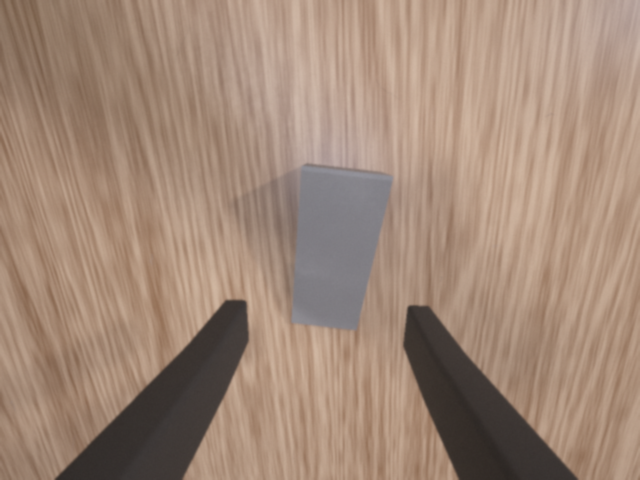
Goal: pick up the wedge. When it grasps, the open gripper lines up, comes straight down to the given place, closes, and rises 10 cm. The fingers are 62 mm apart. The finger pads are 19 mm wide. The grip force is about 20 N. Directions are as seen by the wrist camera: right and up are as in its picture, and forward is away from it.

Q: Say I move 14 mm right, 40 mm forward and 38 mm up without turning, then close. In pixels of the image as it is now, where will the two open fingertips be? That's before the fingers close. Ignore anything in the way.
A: (292, 229) and (410, 232)

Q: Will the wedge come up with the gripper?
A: Yes

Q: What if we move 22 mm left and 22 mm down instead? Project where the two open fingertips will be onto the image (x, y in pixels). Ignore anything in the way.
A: (192, 376) and (348, 382)

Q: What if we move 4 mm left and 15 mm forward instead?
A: (246, 313) and (385, 317)

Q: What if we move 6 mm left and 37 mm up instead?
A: (233, 229) and (389, 233)

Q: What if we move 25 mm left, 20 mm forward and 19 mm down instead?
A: (204, 351) and (337, 356)

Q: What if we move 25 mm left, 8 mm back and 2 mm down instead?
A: (176, 334) and (343, 340)

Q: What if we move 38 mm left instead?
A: (152, 321) and (307, 327)

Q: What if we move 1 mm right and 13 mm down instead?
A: (249, 355) and (406, 360)
